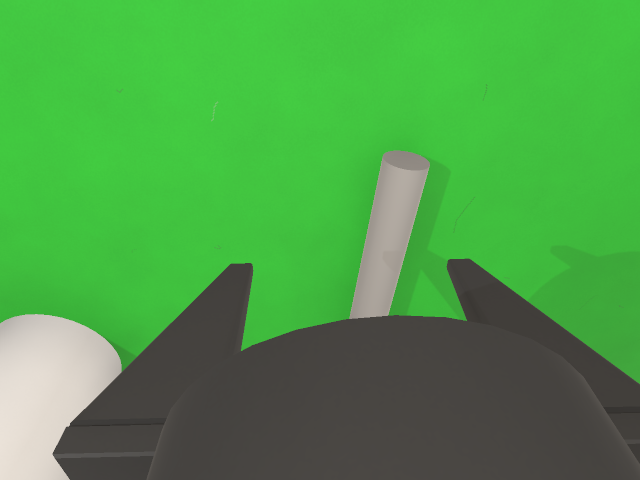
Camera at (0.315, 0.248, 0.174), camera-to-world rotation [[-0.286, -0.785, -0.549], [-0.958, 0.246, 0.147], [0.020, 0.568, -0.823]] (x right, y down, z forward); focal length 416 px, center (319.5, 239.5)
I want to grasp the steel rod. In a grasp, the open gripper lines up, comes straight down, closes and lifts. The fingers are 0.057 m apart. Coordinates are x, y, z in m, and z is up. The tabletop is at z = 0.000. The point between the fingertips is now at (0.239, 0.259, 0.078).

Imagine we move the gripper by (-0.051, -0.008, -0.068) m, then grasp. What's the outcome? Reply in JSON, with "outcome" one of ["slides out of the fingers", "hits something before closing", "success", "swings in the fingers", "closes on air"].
{"outcome": "success"}
